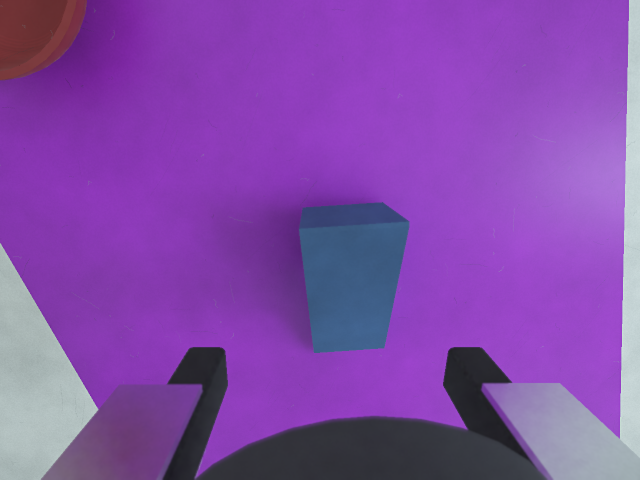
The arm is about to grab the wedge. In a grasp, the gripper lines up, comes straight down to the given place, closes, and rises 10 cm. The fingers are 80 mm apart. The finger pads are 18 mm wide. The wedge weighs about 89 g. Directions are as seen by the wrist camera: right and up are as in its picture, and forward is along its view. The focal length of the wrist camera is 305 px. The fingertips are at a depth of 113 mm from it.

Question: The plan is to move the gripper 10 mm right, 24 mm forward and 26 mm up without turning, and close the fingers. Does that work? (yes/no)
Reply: no

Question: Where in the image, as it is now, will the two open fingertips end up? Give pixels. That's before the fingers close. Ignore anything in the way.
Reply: (266, 283) and (443, 284)
